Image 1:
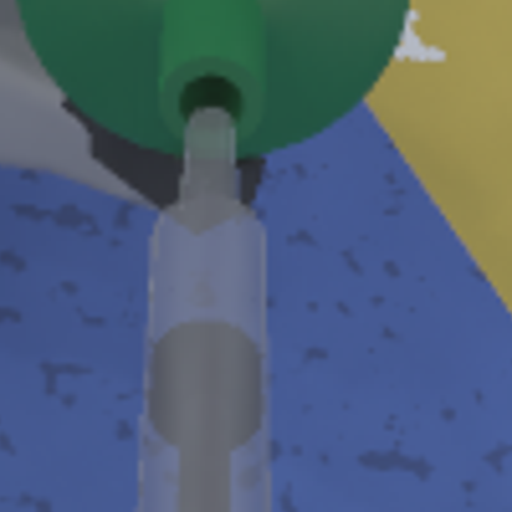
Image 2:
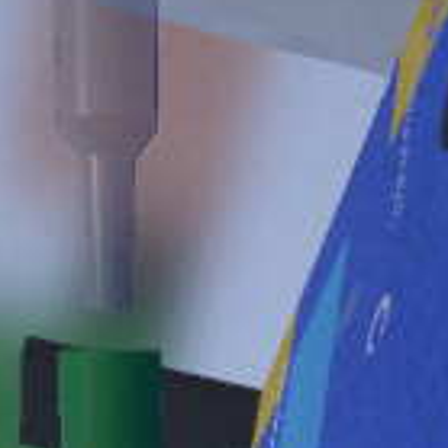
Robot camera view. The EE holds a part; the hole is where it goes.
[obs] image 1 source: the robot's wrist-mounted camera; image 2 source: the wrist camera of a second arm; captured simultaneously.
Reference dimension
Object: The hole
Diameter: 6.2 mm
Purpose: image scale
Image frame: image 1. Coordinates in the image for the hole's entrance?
[211, 103]
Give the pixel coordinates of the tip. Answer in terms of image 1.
[211, 127]
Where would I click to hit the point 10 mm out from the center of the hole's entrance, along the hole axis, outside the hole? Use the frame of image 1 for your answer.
[210, 165]
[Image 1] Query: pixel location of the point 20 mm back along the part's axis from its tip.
[208, 260]
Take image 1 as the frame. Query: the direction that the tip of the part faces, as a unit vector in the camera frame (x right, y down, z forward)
[-0.03, -0.74, 0.68]
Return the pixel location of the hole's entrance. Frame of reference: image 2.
[110, 351]
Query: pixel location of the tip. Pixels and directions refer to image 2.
[109, 310]
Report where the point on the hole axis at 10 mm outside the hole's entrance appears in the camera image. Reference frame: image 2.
[108, 247]
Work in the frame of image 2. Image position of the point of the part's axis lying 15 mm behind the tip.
[107, 152]
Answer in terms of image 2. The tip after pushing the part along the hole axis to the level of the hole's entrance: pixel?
[110, 351]
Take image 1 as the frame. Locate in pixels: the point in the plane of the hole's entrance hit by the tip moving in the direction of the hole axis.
[211, 103]
